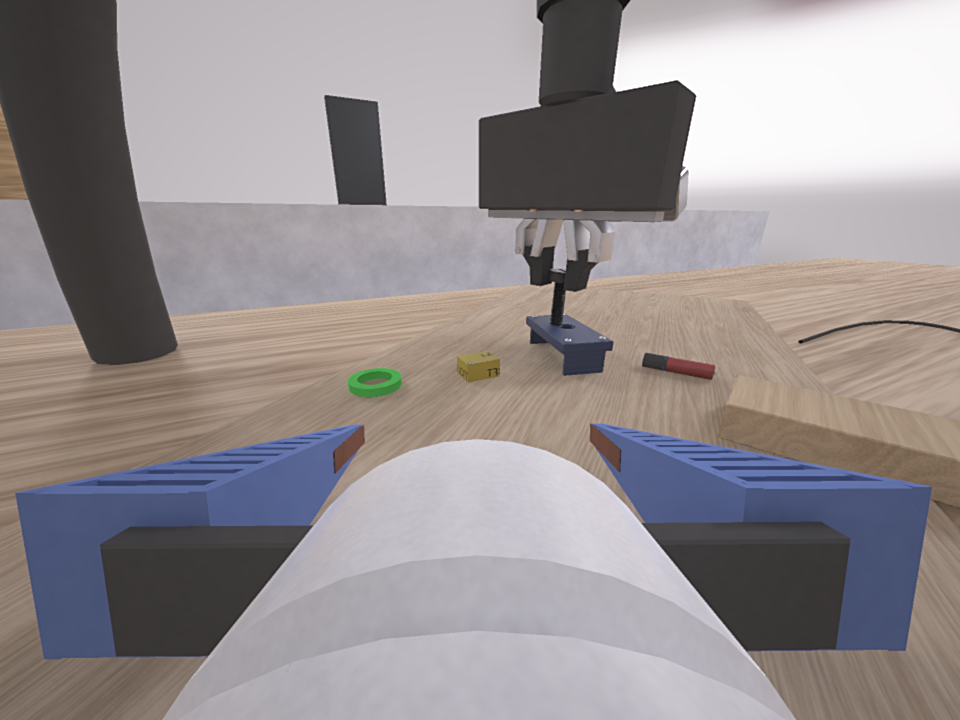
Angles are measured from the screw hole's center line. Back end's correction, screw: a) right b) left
b
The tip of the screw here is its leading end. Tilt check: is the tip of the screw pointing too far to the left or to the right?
left
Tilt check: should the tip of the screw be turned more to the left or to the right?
right
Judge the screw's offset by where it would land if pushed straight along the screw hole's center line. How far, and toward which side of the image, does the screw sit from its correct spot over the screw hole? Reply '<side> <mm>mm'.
left 8.1mm
